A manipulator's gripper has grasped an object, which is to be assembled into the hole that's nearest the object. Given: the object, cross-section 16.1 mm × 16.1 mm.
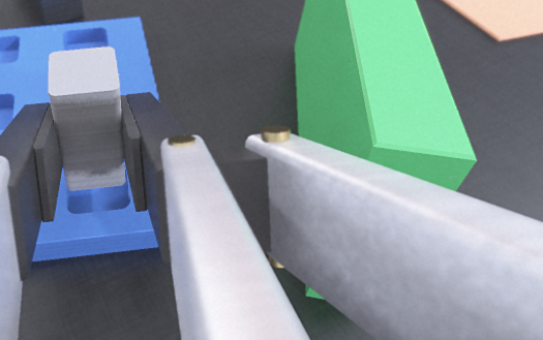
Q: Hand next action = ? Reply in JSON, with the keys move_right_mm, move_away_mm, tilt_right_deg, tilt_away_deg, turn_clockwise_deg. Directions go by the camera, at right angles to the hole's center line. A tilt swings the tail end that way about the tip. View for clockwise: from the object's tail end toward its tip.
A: {"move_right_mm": 0.0, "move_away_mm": 0.1, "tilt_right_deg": 0, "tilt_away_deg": 0, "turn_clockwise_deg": 0}
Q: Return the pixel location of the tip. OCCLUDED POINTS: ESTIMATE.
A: [94, 165]
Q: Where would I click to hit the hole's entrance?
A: [97, 185]
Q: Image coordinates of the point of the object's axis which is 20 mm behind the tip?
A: [88, 114]
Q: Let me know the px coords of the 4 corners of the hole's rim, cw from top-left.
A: [66, 164], [124, 158], [131, 208], [67, 215]
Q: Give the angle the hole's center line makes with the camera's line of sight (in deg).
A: 37
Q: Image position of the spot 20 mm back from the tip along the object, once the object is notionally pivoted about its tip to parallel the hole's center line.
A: [88, 114]
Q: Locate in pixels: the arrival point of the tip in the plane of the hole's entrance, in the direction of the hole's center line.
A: [97, 185]
